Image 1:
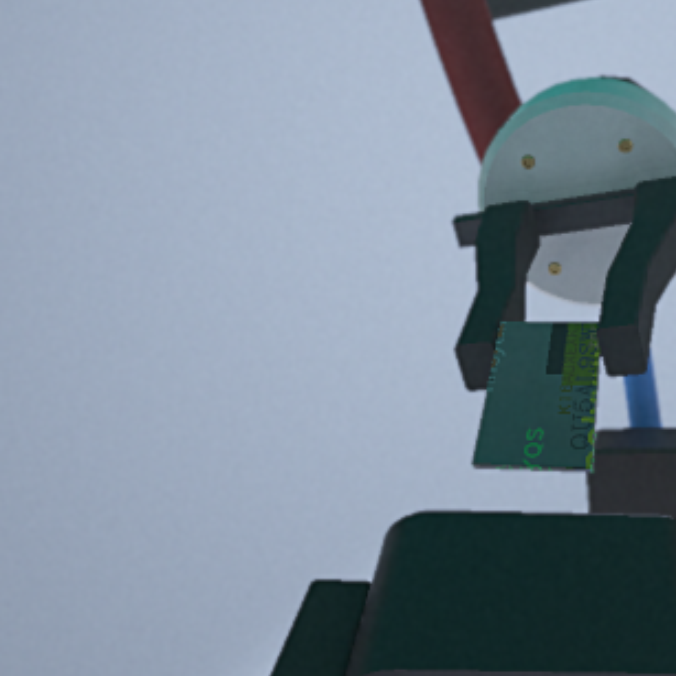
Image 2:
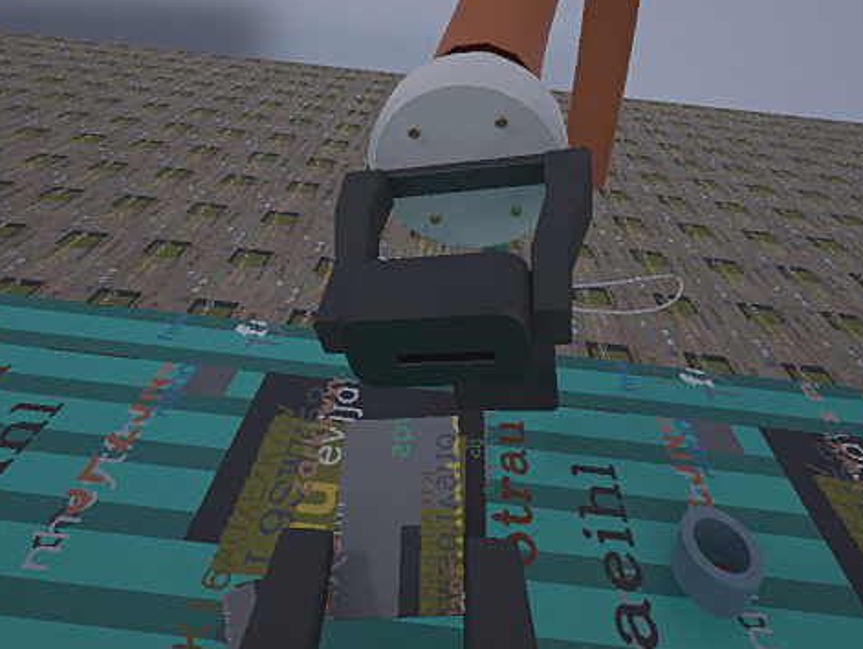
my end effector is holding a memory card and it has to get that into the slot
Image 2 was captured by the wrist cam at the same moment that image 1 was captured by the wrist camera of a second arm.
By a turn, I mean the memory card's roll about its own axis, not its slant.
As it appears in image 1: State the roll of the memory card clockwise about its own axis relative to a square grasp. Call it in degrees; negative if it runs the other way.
7
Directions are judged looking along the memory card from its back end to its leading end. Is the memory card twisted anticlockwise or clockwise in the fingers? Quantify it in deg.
7 deg anticlockwise
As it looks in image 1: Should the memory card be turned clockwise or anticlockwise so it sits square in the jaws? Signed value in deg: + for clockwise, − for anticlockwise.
-7
